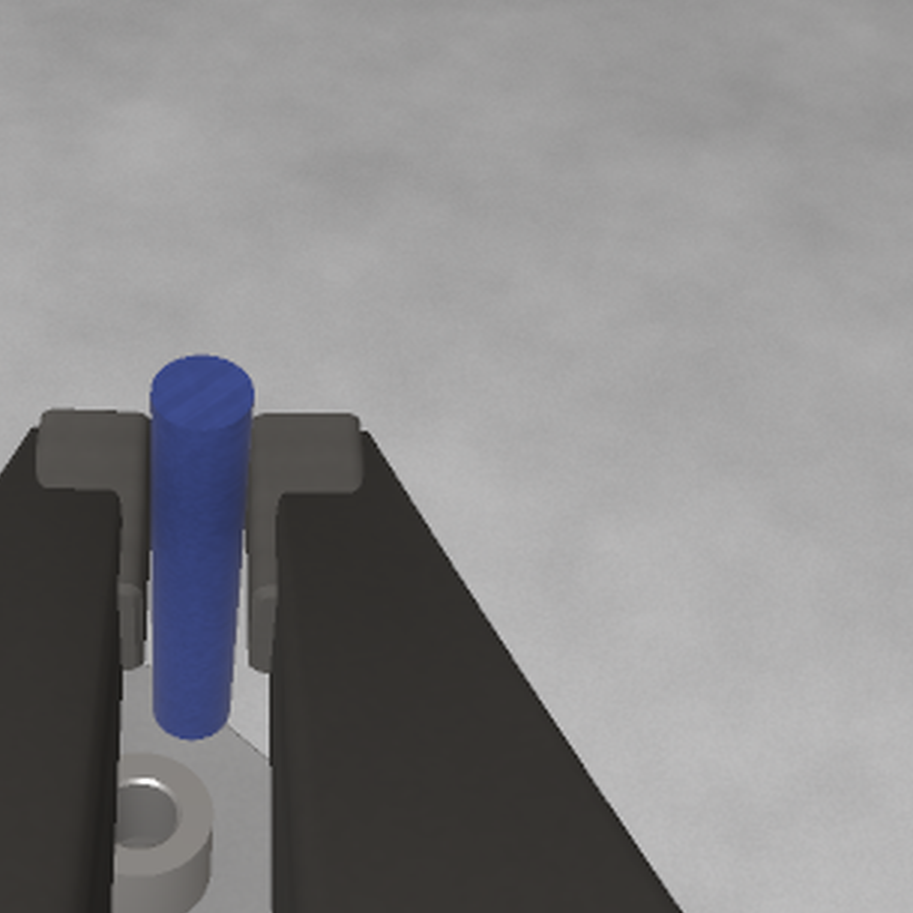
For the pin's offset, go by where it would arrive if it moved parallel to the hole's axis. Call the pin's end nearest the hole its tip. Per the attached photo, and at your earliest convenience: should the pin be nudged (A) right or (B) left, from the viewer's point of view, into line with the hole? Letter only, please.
B

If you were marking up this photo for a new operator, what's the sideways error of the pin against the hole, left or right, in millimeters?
Right, 4.8 mm
